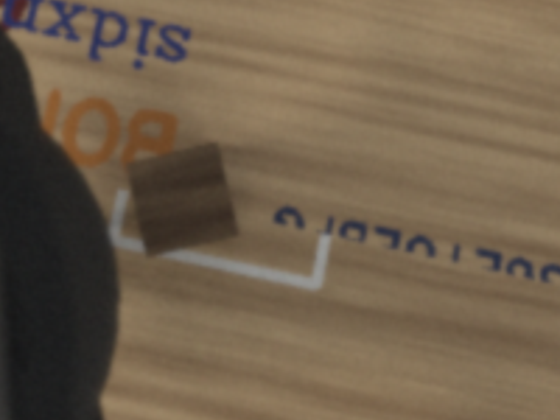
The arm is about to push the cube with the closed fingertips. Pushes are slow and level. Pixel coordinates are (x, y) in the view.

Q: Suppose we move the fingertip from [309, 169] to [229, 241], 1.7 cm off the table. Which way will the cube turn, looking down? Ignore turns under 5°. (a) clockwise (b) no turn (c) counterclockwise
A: a
